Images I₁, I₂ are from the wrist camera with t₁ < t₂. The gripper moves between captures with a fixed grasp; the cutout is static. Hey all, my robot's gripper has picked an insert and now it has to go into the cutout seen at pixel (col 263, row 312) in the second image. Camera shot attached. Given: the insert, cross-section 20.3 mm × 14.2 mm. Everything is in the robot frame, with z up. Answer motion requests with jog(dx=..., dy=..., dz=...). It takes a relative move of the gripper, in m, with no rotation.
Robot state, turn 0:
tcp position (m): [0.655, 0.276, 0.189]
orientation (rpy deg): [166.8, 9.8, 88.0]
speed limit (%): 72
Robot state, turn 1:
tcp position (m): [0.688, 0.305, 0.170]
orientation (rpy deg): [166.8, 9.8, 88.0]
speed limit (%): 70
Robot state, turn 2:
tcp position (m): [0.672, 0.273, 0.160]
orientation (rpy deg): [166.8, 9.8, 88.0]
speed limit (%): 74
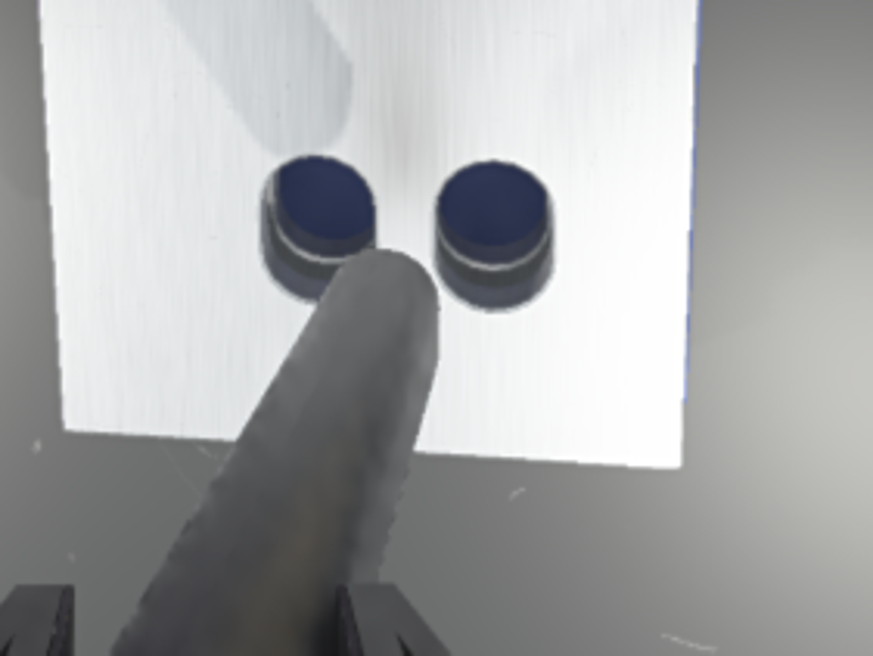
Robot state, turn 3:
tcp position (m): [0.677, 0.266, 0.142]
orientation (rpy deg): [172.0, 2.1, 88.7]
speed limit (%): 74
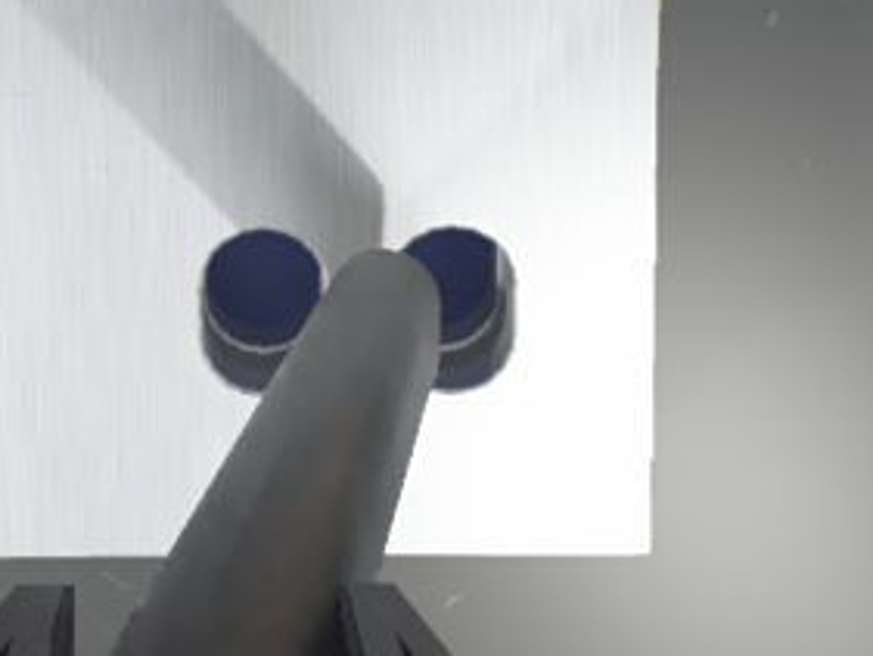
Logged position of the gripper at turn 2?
[0.672, 0.273, 0.160]
